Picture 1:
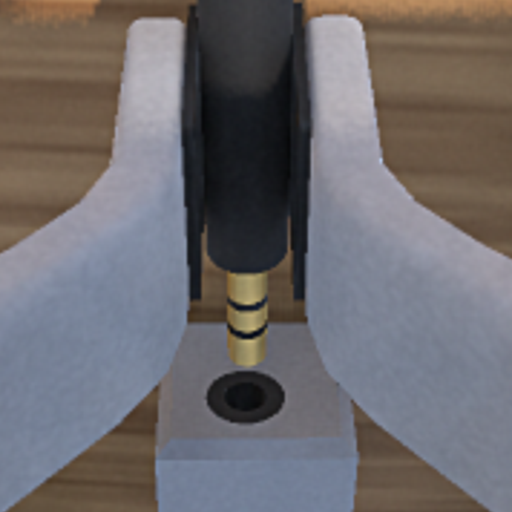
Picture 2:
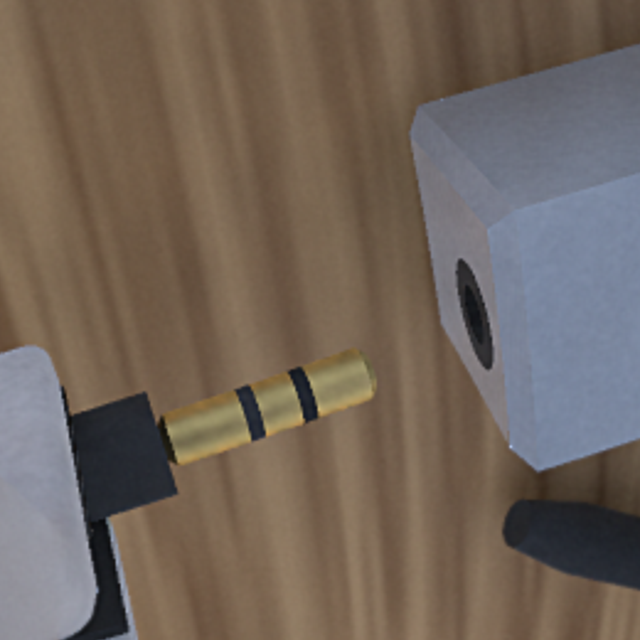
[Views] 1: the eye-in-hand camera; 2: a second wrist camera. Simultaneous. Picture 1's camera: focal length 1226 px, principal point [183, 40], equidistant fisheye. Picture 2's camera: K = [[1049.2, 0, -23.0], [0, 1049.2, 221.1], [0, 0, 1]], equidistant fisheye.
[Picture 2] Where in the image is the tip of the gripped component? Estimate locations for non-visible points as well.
[369, 370]
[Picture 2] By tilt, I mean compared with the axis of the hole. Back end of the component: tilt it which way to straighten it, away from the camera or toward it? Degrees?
Away from the camera, 6°
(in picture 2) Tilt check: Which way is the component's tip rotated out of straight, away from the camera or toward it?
The tip is rotated 6° away from the camera.
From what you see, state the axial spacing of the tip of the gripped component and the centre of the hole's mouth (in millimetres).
8.2 mm
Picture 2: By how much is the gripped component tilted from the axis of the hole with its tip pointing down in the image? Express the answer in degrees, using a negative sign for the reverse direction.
-5
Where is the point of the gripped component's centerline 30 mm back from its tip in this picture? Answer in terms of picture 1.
[246, 92]
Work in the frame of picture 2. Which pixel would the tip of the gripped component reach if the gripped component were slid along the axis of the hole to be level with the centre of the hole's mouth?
[489, 336]
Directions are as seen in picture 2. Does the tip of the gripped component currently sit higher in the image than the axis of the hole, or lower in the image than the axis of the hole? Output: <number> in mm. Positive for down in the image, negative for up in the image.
1.7
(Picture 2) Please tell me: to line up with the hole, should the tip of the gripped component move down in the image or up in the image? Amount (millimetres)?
Up, 1.7 mm
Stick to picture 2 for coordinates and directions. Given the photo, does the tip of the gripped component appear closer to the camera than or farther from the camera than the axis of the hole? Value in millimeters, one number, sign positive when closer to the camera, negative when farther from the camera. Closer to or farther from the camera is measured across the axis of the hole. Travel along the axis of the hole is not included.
2.6
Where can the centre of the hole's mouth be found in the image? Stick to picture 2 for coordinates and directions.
[474, 314]
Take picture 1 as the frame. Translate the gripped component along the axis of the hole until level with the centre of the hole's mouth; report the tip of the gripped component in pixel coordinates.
[246, 419]
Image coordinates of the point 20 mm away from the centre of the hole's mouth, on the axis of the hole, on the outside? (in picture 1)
[246, 231]
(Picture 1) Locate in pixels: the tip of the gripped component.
[247, 355]
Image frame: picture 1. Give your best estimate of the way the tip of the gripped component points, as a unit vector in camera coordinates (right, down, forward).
[0.04, 0.83, 0.56]
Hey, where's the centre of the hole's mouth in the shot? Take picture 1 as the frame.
[245, 396]
